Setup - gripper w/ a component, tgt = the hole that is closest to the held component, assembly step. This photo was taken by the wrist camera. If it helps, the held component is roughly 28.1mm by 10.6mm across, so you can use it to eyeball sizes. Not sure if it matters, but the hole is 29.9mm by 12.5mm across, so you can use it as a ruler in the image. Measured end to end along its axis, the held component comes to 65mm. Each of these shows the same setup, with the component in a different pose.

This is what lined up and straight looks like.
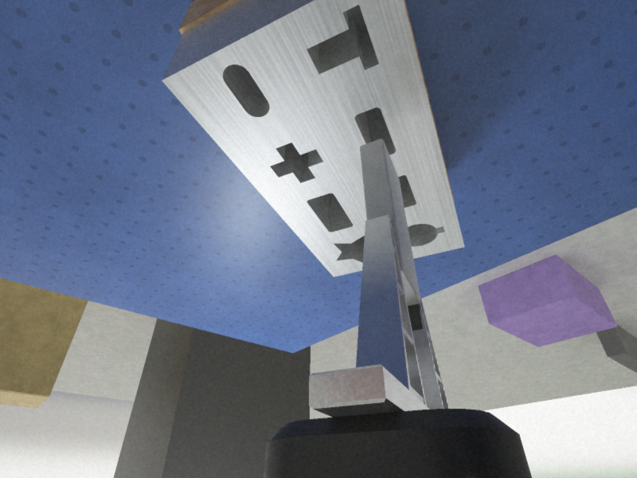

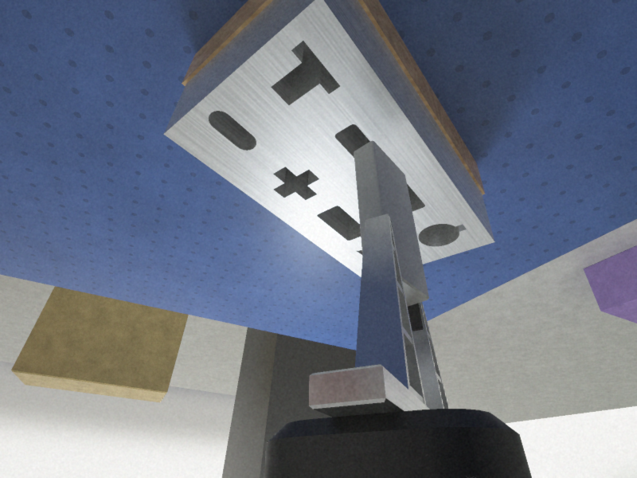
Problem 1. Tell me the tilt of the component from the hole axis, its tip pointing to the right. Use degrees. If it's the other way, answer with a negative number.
-3

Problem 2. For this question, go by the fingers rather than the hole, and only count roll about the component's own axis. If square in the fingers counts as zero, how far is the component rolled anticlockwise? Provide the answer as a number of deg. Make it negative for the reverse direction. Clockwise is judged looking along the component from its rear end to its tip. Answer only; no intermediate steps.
16

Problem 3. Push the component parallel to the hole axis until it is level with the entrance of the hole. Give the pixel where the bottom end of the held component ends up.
(378, 137)

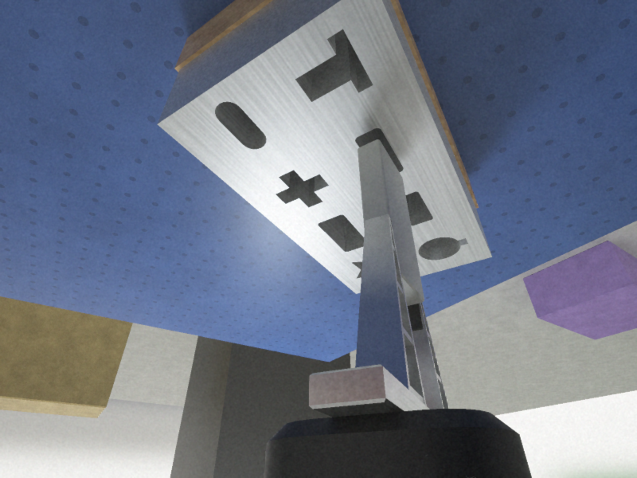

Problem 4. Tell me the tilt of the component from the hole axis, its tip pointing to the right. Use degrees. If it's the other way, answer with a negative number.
0

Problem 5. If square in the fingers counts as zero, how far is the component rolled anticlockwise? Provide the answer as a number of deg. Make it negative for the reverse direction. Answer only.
7

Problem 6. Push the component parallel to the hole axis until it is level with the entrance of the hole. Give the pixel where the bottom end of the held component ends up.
(379, 155)
